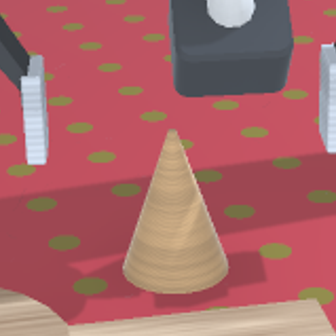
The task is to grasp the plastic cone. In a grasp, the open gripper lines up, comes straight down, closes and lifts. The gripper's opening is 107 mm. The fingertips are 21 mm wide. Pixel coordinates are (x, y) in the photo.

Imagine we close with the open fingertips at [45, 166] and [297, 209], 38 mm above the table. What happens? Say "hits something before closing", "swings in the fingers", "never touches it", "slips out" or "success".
success
